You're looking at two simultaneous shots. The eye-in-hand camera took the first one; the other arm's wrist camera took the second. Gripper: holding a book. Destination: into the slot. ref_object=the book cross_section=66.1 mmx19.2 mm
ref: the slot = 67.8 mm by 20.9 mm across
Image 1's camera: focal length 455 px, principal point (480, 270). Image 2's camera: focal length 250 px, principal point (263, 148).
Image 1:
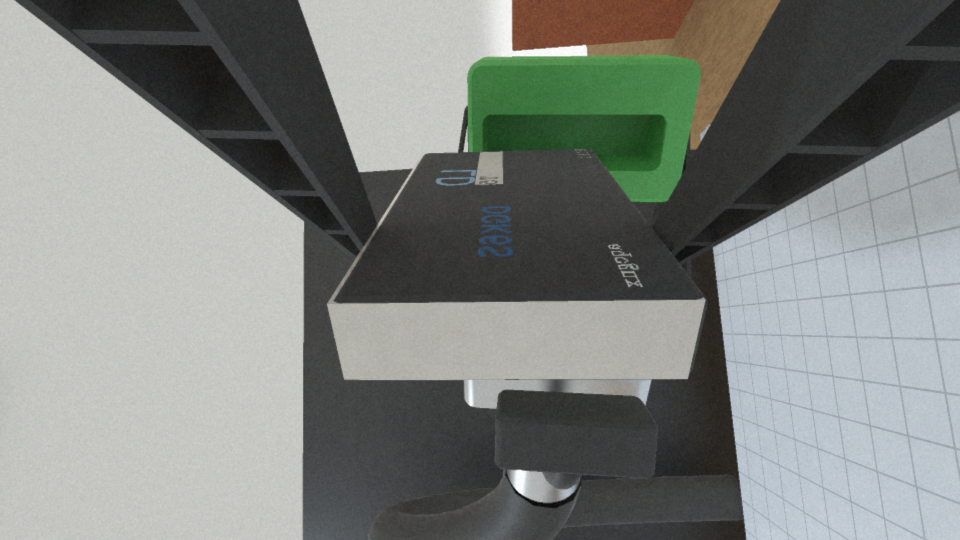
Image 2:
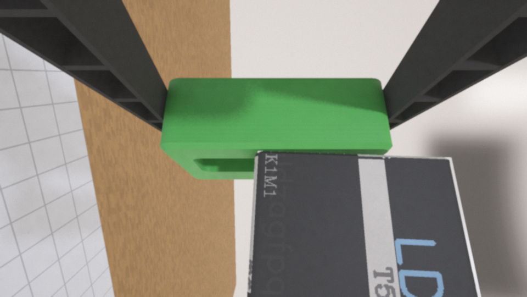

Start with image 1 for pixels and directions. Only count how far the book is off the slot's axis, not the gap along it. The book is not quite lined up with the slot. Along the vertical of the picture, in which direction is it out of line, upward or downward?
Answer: Downward

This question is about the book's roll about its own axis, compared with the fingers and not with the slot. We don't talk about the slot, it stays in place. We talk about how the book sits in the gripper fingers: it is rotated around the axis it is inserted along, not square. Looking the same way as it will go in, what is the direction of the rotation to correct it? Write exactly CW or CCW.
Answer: CW

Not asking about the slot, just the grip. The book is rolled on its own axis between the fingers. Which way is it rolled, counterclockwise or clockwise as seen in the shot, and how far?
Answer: Counterclockwise, 3°

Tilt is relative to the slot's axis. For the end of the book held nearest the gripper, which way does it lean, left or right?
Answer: right

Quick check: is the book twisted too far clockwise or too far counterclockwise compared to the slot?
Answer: counterclockwise

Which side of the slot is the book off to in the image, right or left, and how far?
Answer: Left, 24.0 mm

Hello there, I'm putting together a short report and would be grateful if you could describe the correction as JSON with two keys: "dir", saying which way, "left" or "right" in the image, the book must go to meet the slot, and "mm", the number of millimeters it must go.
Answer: {"dir": "right", "mm": 24.0}
